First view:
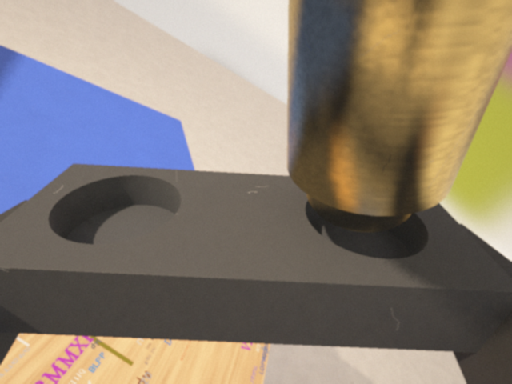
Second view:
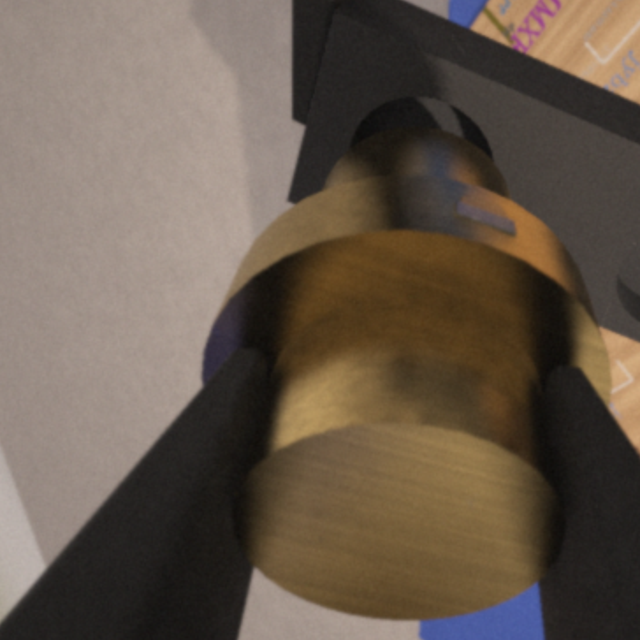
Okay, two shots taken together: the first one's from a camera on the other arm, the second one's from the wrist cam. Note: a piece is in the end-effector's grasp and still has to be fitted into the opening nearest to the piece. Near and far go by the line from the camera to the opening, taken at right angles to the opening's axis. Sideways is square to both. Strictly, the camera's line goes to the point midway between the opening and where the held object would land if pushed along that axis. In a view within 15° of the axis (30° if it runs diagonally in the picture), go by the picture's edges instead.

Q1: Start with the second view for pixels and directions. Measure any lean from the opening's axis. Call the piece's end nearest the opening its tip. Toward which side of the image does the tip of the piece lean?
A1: Left
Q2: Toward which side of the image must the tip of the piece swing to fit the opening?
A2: Right
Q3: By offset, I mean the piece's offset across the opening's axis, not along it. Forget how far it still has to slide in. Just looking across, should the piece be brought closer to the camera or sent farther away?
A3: closer
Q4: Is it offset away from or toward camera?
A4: Away
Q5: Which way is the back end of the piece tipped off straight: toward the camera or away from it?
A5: The back end is tipped toward the camera.
